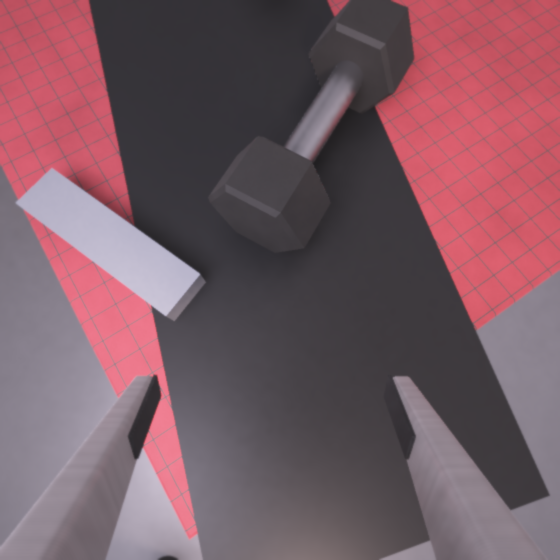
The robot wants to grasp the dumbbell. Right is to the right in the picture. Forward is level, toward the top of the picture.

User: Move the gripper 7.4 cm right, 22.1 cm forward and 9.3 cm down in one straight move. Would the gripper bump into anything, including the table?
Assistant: Yes

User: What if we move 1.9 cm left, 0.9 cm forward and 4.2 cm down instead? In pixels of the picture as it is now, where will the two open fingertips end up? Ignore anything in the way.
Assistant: (150, 364) and (321, 365)

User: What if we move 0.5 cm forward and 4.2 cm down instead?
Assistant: (187, 373) and (358, 374)

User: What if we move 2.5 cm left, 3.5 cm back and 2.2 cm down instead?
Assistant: (107, 474) and (315, 474)

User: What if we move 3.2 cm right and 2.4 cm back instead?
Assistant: (244, 454) and (480, 454)
